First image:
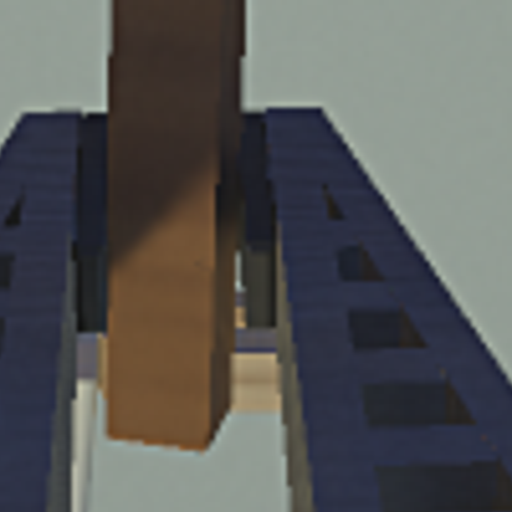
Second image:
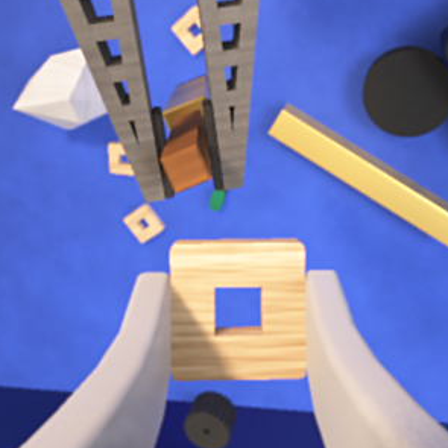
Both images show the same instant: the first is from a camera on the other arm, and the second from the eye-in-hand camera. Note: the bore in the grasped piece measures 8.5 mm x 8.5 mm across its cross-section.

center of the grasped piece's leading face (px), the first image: (241, 317)
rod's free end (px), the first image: (169, 426)
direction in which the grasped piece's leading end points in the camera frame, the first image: [0.05, -1.00, -0.05]
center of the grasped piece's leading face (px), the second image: (238, 303)
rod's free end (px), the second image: (185, 169)
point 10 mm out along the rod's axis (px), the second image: (183, 184)
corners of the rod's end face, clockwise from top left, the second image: (163, 161), (194, 148), (208, 178), (177, 191)
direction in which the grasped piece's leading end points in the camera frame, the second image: [-0.02, 0.04, 1.00]
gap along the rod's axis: 3 mm
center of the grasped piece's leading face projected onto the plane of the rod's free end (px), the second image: (237, 295)
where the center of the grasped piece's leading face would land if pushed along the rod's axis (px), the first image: (242, 282)
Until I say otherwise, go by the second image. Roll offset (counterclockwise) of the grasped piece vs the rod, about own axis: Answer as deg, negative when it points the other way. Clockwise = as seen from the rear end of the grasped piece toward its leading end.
-22
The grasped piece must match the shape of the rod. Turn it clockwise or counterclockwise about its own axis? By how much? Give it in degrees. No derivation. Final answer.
counterclockwise, 22 degrees
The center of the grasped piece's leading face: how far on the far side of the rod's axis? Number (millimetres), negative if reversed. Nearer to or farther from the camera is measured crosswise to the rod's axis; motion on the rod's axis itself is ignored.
25
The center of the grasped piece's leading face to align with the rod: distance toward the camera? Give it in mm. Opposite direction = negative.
25
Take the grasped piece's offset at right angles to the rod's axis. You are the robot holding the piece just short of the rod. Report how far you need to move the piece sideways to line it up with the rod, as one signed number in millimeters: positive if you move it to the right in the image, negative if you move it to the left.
-9 mm
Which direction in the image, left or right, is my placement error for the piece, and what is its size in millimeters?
Right, 9 mm
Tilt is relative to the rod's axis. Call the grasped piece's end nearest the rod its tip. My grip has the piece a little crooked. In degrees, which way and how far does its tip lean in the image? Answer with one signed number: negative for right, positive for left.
-3°
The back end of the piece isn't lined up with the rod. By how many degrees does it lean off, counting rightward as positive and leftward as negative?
-3°
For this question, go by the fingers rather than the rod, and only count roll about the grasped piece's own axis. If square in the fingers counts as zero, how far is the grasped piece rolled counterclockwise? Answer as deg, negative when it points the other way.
0
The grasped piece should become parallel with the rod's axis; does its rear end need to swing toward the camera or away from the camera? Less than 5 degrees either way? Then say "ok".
away
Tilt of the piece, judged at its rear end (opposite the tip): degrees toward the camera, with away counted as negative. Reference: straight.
12°
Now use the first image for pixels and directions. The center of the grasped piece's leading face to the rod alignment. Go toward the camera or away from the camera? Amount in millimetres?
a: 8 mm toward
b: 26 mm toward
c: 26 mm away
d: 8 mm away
b
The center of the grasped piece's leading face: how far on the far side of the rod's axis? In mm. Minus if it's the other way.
26
